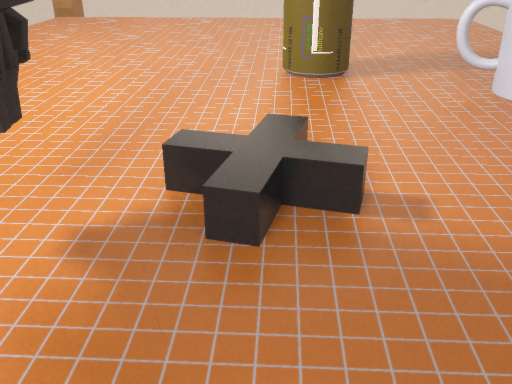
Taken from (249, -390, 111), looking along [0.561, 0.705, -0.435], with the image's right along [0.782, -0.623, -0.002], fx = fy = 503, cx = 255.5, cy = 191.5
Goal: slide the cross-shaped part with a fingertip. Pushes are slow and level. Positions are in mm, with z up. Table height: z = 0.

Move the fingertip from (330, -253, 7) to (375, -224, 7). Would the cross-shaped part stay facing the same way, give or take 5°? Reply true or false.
true
